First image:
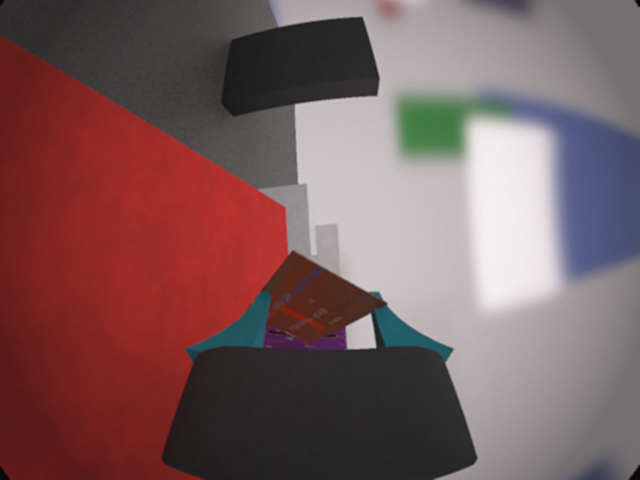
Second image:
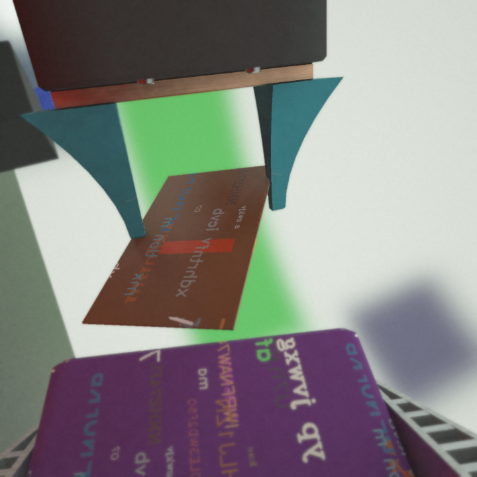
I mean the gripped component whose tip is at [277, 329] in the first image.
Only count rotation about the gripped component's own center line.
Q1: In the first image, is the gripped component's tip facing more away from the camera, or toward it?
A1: Away
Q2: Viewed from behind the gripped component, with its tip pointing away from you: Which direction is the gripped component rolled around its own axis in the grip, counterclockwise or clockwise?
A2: Clockwise
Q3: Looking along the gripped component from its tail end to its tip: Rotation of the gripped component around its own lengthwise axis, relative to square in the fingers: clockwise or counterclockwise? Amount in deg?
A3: 15.6° clockwise
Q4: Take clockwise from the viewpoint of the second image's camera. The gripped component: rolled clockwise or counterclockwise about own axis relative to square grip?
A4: Counterclockwise
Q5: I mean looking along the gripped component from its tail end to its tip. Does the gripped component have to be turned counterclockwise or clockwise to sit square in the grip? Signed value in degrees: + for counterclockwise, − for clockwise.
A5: +15.6
